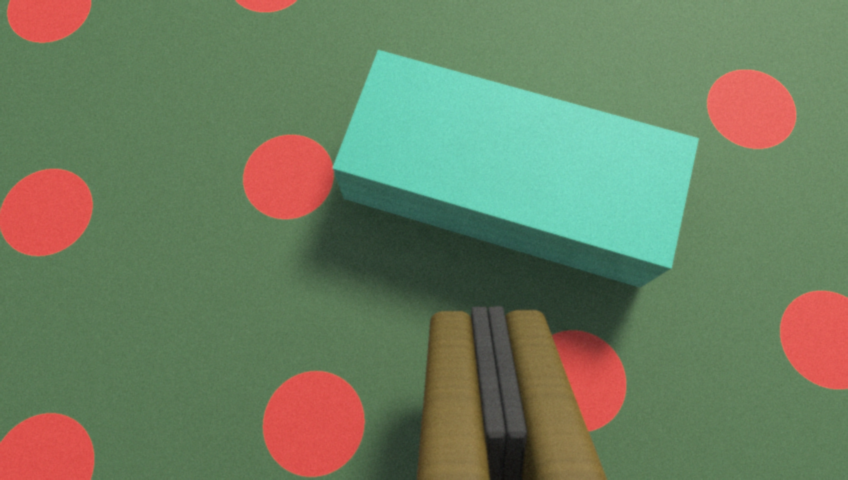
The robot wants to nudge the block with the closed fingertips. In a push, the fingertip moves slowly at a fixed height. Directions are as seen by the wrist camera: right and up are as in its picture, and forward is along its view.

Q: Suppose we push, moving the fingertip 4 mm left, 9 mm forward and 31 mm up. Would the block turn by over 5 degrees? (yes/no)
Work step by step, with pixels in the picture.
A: The push goes from [485, 344] to [455, 166].
In the picture, it goes mostly up.
The center of mass is at [511, 170]. Projected to the push's height, it's at [512, 164].
The push's line passes left of the center of mass.
Pushing up, left of the center of mass, turns it clockwise.
Answer: yes
